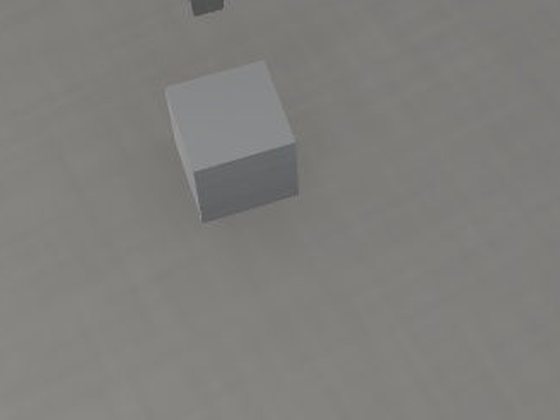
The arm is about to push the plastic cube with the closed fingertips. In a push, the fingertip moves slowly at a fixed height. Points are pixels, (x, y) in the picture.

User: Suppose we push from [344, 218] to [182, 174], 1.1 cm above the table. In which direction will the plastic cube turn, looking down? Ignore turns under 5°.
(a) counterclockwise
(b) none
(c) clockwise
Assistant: c
